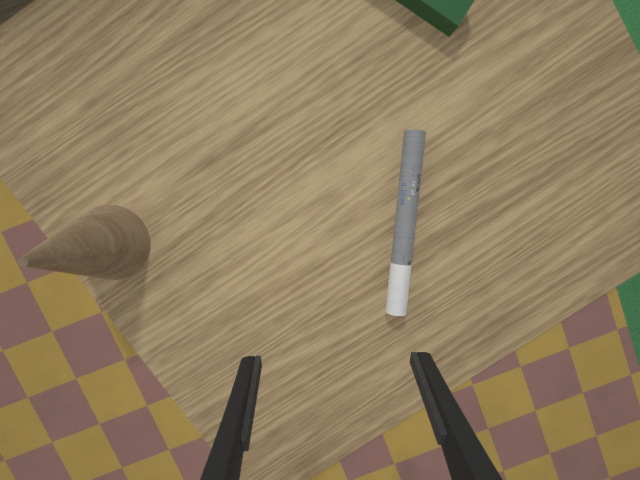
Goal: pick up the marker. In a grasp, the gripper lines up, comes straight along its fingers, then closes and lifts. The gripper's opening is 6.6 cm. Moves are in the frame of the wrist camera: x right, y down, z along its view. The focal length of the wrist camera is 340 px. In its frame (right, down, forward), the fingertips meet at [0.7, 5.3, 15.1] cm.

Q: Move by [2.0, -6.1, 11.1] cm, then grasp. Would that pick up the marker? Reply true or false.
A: false
